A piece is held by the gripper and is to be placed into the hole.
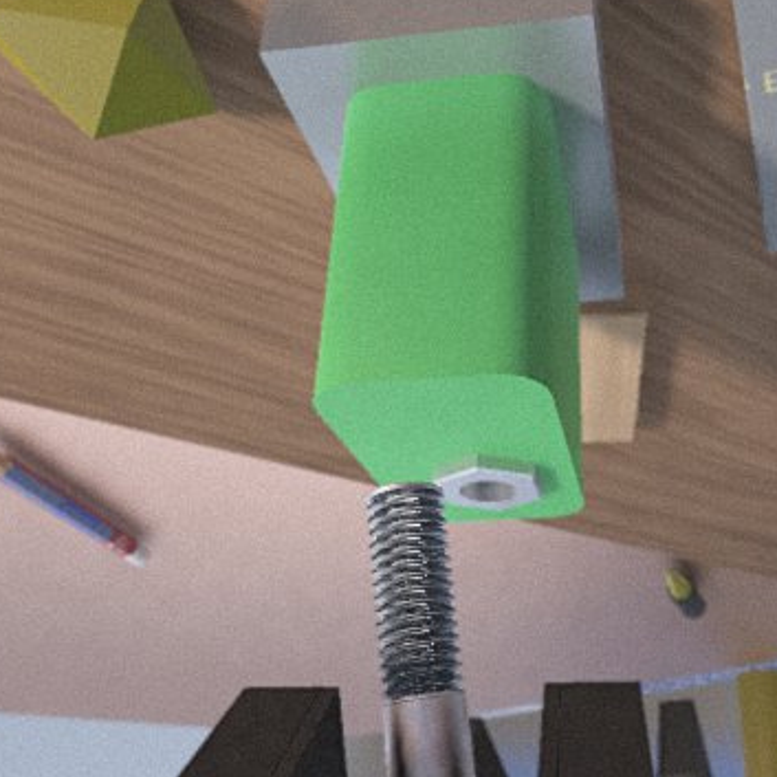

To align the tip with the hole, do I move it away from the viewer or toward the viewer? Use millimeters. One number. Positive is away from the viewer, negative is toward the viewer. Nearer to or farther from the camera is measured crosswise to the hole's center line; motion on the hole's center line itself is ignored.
36

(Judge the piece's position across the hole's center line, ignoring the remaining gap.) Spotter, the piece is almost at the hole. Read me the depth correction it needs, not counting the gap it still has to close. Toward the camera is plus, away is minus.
-36 mm

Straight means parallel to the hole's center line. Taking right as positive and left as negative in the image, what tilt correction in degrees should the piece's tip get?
8°

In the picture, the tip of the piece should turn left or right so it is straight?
right

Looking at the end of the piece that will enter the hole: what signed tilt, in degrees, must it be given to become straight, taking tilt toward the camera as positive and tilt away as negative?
-4°

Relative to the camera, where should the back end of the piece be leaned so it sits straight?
Toward the camera

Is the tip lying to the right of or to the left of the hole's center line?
left

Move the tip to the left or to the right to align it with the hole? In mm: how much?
10 mm right

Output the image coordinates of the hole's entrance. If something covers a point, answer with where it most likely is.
(489, 491)

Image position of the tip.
(404, 493)

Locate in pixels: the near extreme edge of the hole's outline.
(490, 480)

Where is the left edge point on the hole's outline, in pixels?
(459, 490)

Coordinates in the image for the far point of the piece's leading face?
(406, 504)

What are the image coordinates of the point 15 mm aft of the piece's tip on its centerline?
(419, 642)

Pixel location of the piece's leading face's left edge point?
(366, 496)

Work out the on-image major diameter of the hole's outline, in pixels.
59

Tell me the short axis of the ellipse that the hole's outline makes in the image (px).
21

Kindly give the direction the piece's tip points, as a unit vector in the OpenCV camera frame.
[-0.15, -0.94, 0.32]

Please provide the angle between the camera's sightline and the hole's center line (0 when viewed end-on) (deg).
69

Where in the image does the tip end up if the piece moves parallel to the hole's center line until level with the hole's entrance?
(413, 365)

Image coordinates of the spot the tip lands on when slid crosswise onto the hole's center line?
(486, 589)

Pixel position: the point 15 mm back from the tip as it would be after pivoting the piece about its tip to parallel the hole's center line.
(395, 642)
